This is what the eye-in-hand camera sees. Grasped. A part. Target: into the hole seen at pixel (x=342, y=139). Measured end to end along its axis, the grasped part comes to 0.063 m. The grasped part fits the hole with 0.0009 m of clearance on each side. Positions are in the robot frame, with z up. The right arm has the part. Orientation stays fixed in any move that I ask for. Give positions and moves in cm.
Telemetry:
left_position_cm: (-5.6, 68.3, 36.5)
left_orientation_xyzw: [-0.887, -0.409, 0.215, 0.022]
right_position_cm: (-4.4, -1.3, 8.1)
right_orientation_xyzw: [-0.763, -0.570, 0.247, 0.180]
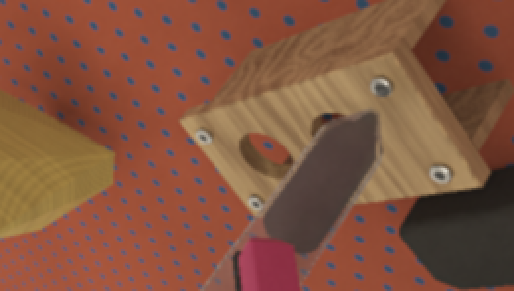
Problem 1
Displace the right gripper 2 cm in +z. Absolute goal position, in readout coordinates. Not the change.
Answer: (-4.4, -1.3, 10.1)
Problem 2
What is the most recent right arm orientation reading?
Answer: [-0.763, -0.570, 0.247, 0.180]
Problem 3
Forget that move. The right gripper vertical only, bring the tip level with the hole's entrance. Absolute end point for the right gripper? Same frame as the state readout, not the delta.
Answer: (-4.4, -1.3, 7.8)
